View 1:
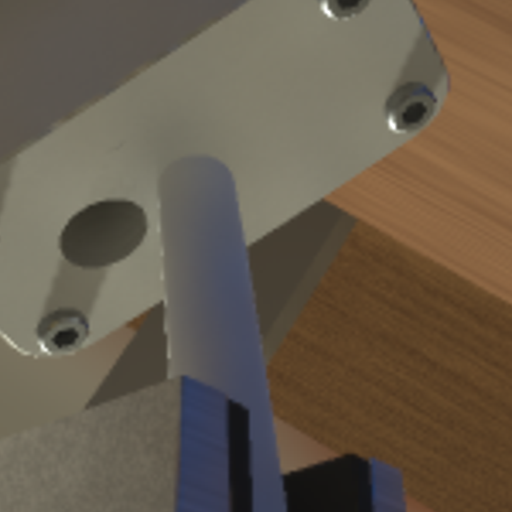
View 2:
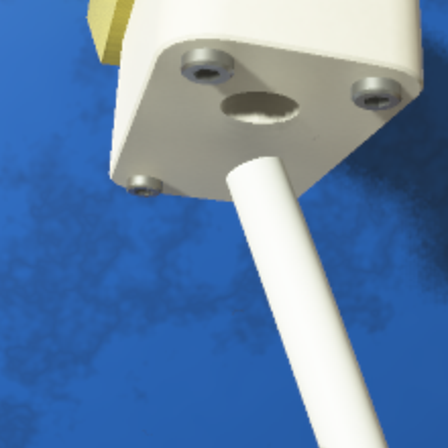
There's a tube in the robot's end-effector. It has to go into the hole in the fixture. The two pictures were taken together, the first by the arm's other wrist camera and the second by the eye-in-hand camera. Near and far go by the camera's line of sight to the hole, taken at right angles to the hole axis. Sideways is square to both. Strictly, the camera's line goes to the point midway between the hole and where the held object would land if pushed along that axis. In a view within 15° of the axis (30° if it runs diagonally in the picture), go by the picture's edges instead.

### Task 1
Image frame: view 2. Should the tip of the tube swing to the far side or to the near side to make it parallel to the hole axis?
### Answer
near side
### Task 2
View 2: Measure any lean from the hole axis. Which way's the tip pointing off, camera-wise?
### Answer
Away from the camera.
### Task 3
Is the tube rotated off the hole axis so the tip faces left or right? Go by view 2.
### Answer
left
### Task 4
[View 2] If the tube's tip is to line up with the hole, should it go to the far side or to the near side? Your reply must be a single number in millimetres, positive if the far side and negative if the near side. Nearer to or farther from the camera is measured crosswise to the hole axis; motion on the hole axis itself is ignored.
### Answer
-11
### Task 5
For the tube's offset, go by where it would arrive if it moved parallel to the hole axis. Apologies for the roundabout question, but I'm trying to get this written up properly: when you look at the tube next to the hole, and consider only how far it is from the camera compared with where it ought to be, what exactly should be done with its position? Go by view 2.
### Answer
Move it closer to the camera
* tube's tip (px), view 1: (195, 189)
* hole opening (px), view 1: (104, 234)
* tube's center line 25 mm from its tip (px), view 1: (214, 343)
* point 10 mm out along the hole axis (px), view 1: (134, 303)
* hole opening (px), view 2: (260, 108)
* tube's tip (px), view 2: (254, 170)
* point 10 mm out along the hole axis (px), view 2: (256, 190)
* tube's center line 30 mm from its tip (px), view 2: (335, 395)
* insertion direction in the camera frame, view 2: [0.05, -0.97, 0.26]
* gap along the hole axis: 4 mm
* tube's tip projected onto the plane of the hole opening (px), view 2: (255, 141)
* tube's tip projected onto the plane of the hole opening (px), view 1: (181, 163)
